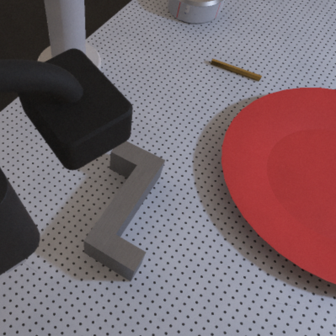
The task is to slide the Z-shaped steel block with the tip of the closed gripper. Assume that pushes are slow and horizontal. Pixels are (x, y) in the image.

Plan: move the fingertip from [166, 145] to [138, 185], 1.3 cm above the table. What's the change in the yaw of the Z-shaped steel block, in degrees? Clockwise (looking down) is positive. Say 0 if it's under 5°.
0
